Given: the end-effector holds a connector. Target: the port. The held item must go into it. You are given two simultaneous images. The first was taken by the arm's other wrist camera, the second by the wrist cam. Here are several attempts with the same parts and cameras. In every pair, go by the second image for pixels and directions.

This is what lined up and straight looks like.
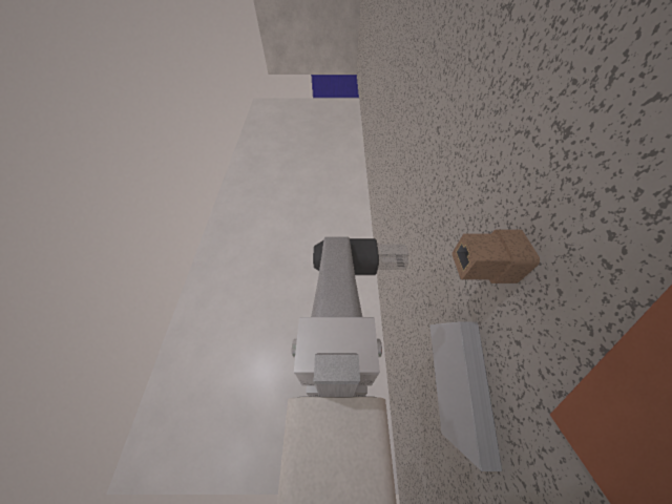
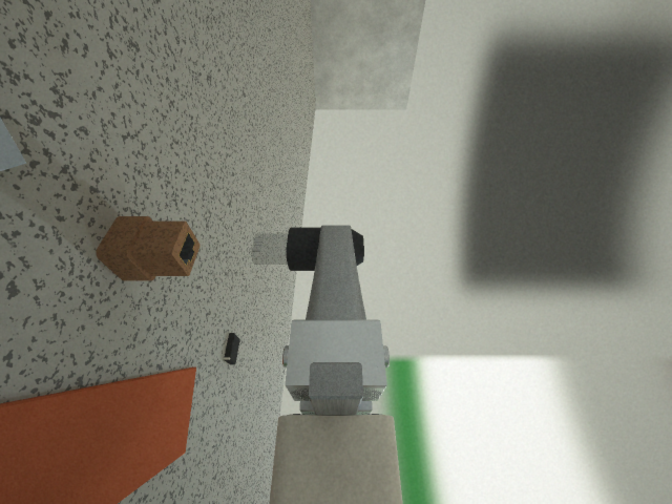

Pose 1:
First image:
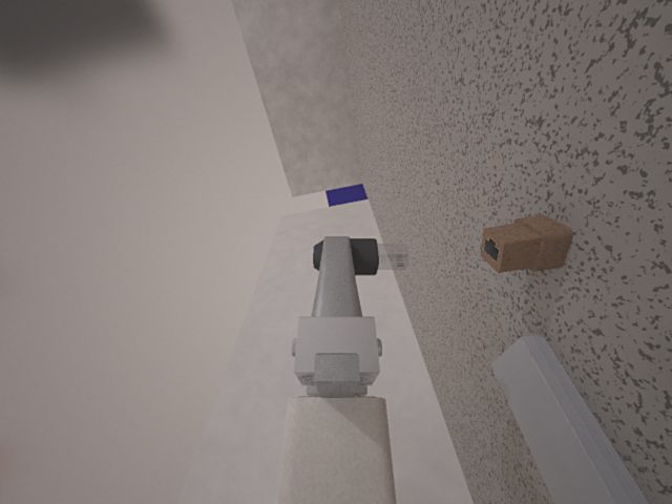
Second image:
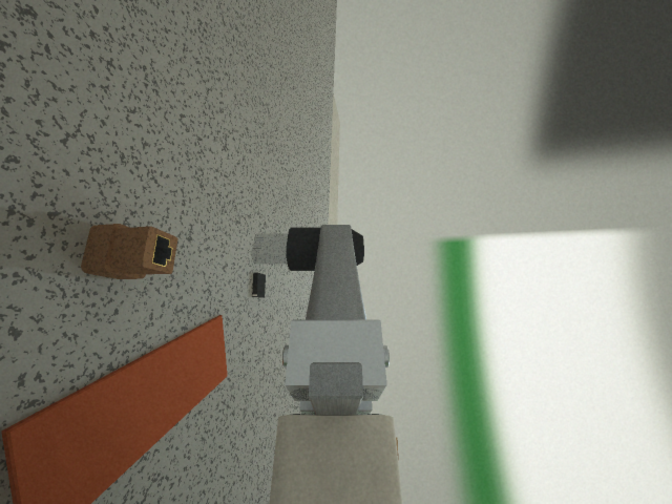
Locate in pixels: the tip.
[254, 248]

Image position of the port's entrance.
[161, 250]

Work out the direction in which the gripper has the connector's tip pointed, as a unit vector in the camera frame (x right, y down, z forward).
[-1.00, 0.00, 0.00]

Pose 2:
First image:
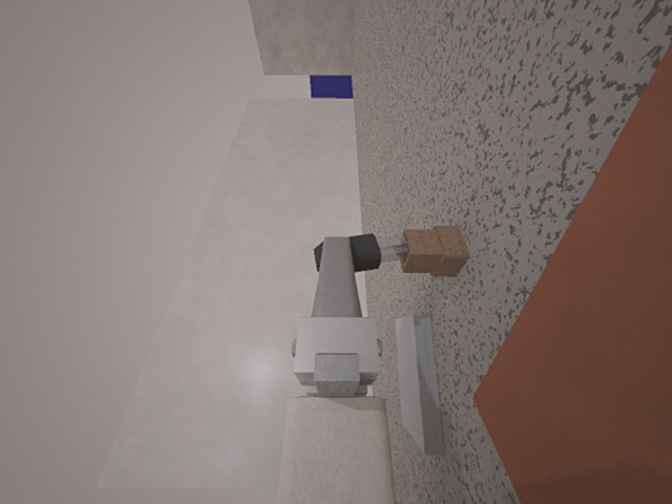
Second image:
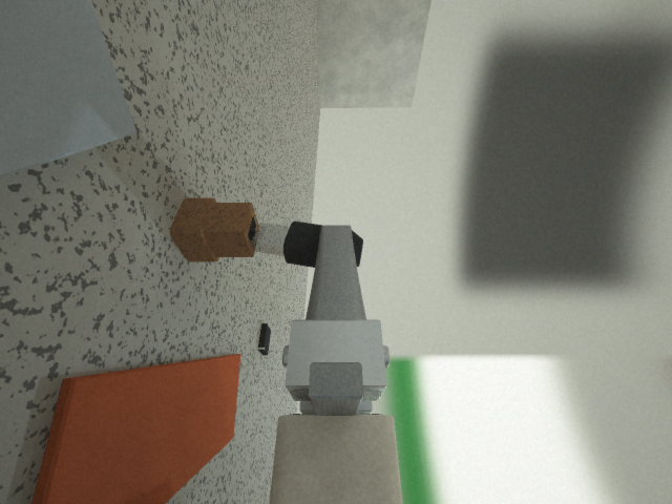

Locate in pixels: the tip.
[257, 236]

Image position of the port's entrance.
[252, 230]

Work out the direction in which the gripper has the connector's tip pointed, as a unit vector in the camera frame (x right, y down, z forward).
[-0.98, -0.15, 0.12]

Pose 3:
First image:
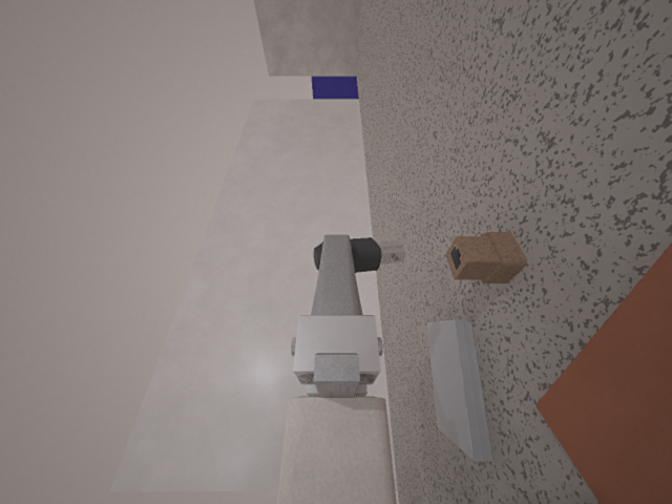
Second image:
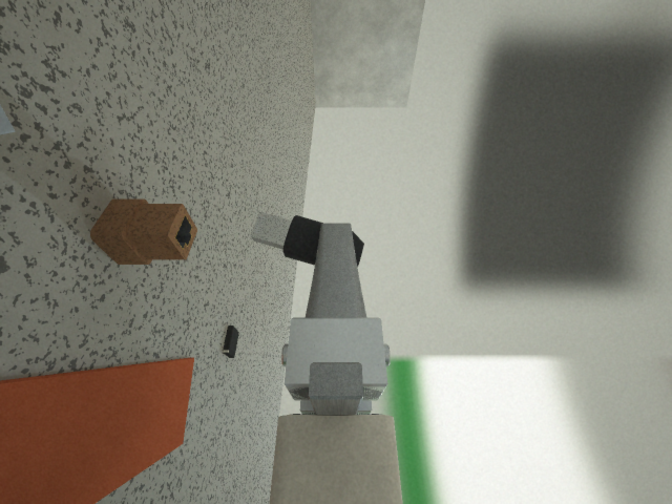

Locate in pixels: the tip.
[256, 226]

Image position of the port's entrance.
[184, 232]

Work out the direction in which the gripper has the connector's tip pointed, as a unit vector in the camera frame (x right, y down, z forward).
[-0.96, -0.27, 0.01]

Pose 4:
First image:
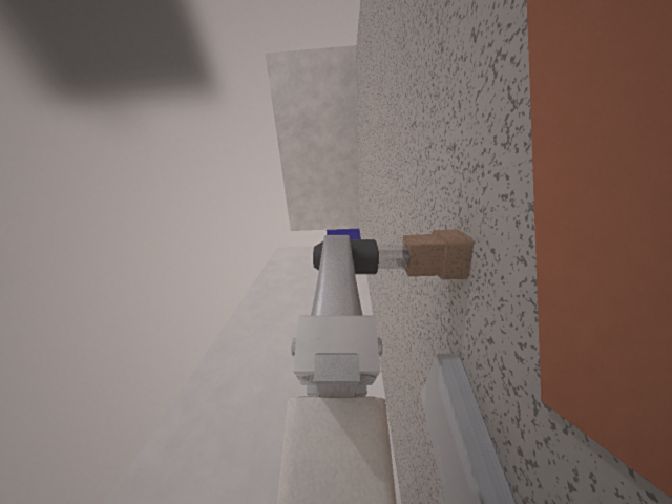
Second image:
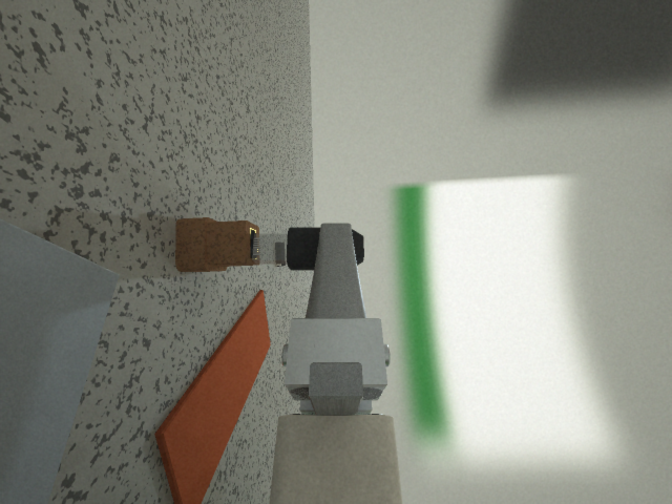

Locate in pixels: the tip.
[254, 248]

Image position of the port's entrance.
[253, 243]

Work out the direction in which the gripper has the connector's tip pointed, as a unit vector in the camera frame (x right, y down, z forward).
[-1.00, 0.00, 0.00]
